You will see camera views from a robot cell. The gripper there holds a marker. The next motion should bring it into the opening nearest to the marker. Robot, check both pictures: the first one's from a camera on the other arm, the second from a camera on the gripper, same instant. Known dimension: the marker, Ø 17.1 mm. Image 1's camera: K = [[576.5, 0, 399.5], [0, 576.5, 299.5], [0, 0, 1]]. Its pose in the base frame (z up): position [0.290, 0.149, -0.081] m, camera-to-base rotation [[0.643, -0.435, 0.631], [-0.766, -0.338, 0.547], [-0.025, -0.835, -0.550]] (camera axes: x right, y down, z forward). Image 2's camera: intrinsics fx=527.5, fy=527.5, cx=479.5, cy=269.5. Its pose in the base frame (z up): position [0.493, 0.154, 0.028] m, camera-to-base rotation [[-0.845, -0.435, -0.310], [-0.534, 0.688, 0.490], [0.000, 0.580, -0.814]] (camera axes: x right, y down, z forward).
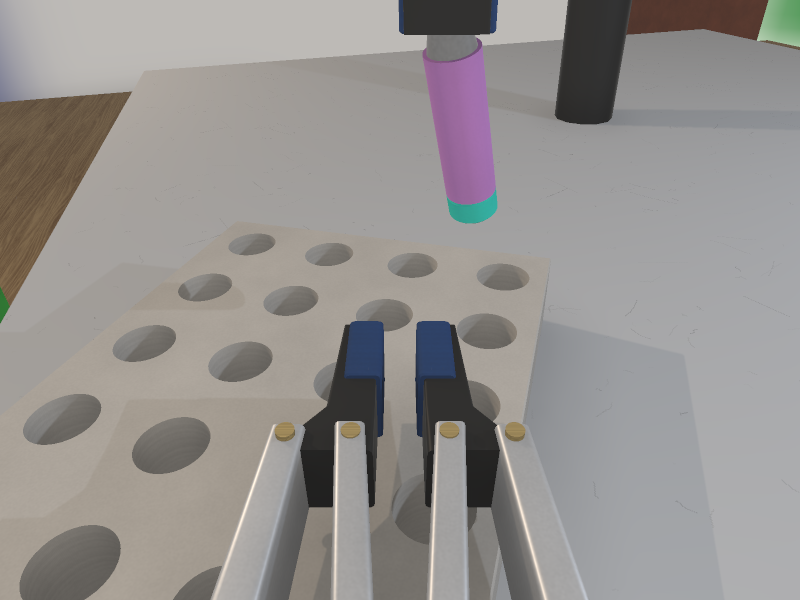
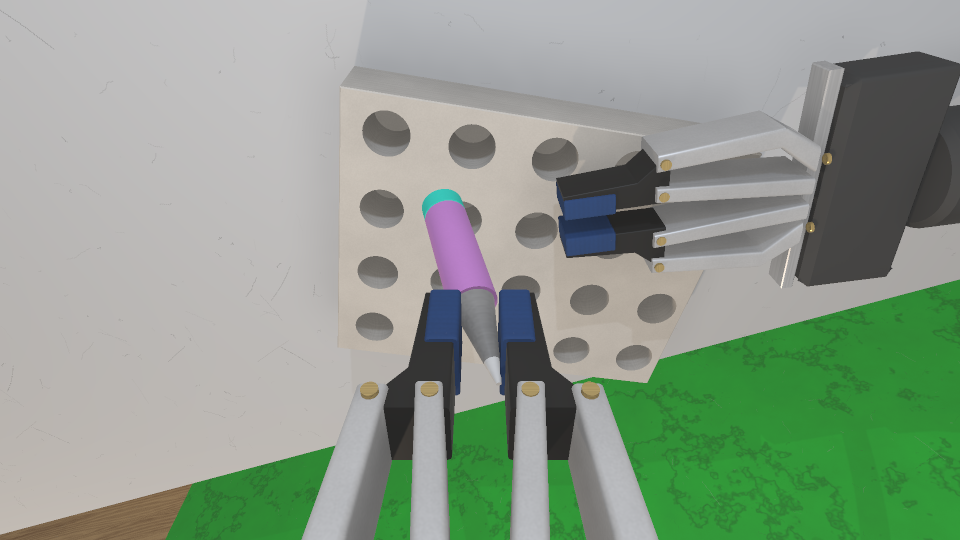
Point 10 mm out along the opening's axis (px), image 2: (471, 155)
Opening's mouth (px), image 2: (472, 147)
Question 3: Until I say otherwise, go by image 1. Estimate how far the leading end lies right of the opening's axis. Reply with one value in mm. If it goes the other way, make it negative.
-7.4
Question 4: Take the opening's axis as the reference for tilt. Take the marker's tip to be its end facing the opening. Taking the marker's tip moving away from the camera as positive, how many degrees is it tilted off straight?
14°
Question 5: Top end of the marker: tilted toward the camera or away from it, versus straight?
Toward
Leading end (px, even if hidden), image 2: (441, 204)
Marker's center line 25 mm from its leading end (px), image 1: (465, 149)
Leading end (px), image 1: (473, 209)
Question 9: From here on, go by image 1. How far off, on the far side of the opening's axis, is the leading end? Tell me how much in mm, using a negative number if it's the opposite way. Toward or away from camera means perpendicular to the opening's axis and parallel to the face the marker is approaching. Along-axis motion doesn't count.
12.1
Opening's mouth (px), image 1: (486, 330)
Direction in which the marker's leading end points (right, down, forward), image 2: [-0.24, -0.67, 0.70]
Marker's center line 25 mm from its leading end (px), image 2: (453, 242)
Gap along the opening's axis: 43.6 mm
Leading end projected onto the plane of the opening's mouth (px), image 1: (468, 311)
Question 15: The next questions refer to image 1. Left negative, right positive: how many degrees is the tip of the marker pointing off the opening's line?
8°
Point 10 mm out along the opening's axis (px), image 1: (488, 308)
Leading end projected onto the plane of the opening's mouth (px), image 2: (447, 161)
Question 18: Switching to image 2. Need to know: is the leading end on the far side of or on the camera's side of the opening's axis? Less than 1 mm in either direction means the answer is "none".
Far side
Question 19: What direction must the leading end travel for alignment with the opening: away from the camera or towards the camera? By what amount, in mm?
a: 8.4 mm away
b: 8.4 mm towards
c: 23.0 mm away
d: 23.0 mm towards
b
